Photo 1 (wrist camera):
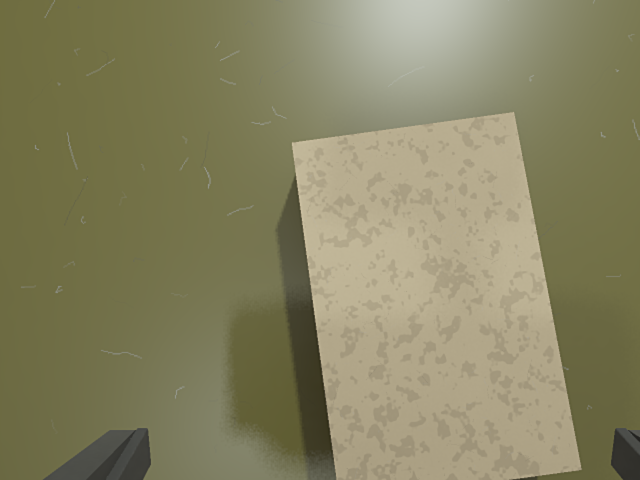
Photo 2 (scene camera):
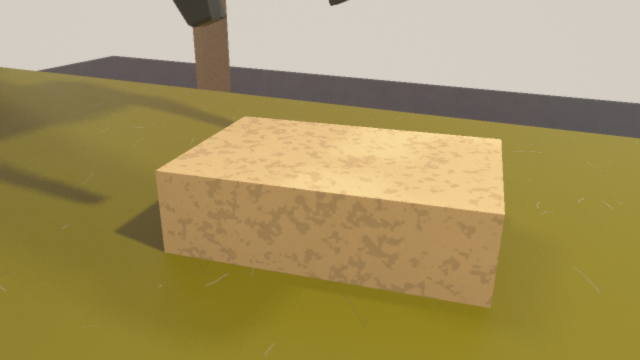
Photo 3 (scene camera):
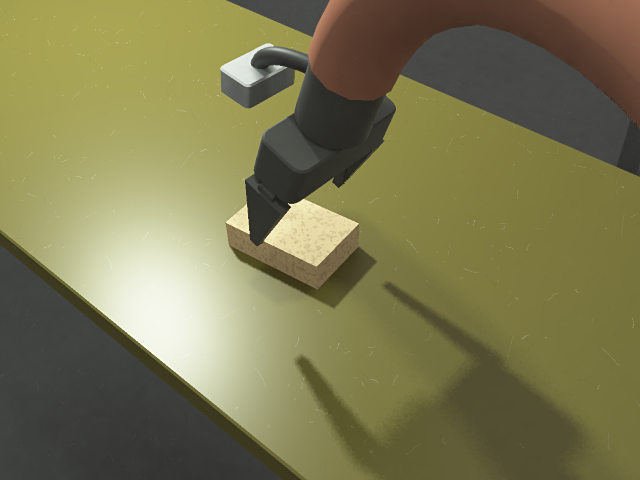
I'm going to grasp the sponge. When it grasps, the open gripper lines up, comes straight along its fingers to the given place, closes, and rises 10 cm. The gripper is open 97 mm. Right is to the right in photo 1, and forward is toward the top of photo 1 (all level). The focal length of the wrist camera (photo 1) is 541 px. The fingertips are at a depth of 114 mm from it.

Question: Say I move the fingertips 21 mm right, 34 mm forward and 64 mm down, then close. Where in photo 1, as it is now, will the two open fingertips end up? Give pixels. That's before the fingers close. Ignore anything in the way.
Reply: (278, 293) and (568, 292)

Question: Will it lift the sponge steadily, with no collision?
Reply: Yes.
